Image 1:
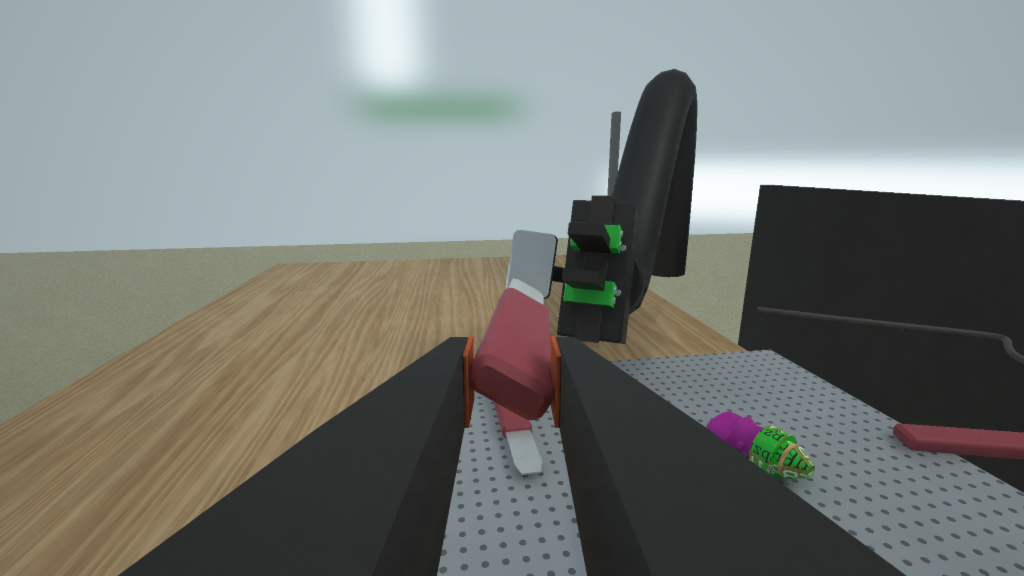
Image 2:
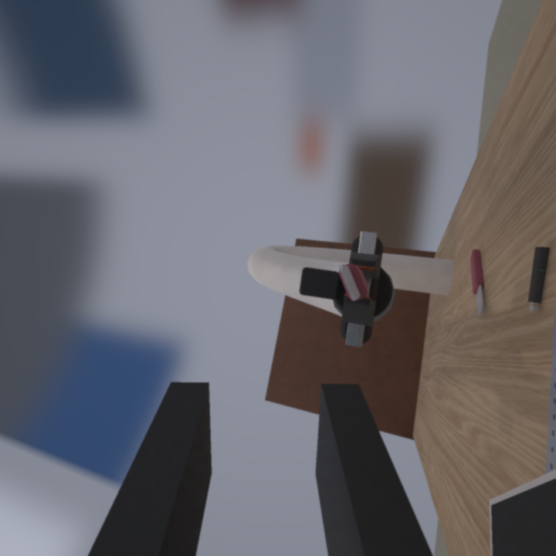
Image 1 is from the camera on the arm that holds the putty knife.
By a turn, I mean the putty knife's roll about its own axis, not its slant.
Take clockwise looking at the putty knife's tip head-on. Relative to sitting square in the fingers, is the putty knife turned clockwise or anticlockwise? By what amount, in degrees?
30° anticlockwise
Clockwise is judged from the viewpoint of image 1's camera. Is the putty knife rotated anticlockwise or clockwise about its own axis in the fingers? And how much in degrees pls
30° clockwise
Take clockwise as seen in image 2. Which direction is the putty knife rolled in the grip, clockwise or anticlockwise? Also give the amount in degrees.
30° anticlockwise
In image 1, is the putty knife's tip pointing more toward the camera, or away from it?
Away
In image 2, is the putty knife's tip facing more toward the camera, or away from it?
Toward
